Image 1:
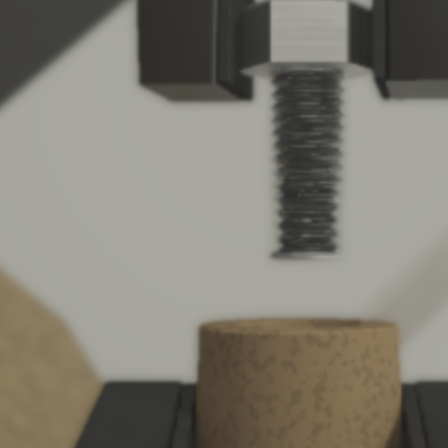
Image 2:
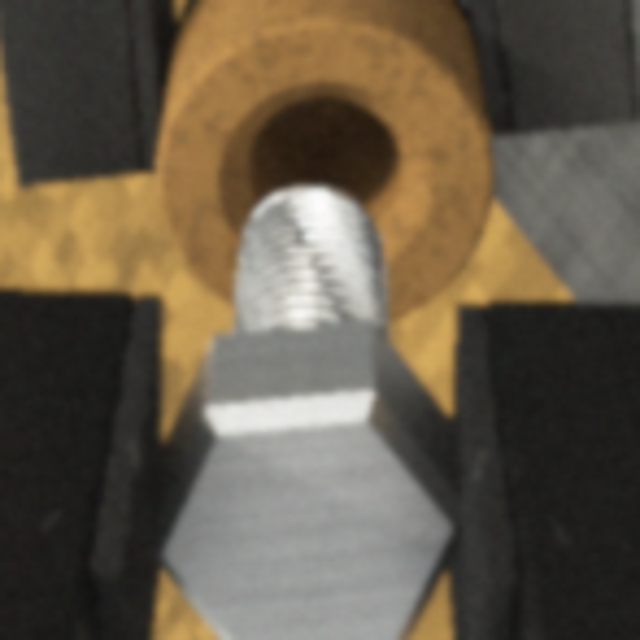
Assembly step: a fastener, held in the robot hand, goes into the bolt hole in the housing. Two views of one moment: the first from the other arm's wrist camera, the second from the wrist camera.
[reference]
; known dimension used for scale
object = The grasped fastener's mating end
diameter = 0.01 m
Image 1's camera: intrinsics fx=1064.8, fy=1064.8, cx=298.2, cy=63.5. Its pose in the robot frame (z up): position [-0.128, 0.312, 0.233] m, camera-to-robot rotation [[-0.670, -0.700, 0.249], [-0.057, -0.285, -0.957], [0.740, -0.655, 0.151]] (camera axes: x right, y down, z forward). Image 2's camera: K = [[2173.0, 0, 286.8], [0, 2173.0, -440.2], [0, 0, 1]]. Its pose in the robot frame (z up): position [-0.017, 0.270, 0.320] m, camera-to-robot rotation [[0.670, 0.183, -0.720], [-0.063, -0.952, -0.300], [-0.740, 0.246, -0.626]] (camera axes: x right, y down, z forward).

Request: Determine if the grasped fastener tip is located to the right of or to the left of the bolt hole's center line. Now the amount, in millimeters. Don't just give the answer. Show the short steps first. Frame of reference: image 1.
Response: Leading end at (307, 259), bolt hole at (298, 323)
Gap along the axis ≈ 7.4 mm
Pushed straight in, it lands at (307, 322)
Its miss has a component of 8.8 px right
Scale that way ≈ 8.33 px/mm
Offset = 8.8 / 8.33 = 1.1 mm
Answer: right, 1.1 mm
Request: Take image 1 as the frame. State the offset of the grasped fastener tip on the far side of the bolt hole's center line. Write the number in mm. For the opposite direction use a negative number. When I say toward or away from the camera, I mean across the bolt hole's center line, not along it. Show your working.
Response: Image 1: leading end at (307, 259), bolt hole at (298, 323)
Image 2: leading end at (311, 250), bolt hole at (325, 182)
Let g be the gap along the axis, d the offset away from image 1's camera, and s the offset to the right in image 1
s ≈ 1.1 mm
In image 1 it looks 7.5 mm out along the axis: 1.0 g + 0.07 d = 7.5
In image 2 it looks 4.5 mm out along the axis: 0.45 g + 0.89 d + 0.09 s = 4.5
Solving: g = 7.4 mm, d = 1.2 mm
Answer: +1.2
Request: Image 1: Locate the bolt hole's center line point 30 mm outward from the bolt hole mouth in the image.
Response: (298, 75)
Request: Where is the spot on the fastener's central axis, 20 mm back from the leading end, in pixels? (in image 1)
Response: (307, 96)
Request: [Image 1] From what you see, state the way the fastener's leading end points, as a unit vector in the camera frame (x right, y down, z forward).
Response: [0.00, 0.99, -0.17]
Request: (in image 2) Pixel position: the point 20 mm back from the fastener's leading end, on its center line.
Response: (309, 418)
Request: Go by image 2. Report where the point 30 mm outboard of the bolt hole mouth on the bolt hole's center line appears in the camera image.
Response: (326, 424)
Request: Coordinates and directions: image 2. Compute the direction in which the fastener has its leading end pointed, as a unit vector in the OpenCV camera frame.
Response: [0.02, -0.18, 0.98]
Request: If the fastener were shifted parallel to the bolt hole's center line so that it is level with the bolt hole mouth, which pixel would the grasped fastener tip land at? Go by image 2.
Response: (312, 198)
